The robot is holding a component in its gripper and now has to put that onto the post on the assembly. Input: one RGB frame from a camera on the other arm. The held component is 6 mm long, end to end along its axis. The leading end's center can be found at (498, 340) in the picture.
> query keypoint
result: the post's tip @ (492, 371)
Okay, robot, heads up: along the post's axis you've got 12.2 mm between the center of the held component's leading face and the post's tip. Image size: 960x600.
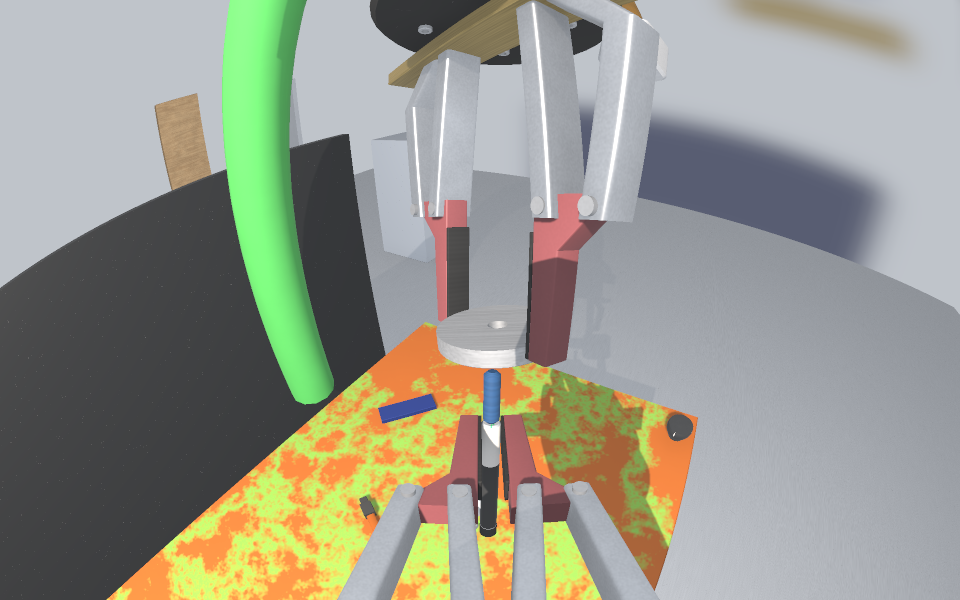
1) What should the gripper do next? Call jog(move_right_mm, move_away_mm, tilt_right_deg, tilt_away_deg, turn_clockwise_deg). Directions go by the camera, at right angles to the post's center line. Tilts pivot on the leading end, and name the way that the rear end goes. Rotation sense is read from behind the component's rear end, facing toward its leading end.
jog(-1.9, 2.3, 5, 5, 0)
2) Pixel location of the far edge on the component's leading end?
(498, 319)
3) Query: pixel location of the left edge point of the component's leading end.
(438, 343)
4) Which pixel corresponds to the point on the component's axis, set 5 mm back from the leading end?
(497, 326)
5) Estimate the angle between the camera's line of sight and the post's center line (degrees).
67 deg
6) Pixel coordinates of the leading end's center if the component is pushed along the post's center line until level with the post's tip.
(497, 373)
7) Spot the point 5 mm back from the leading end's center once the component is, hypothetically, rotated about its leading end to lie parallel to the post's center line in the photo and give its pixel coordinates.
(499, 326)
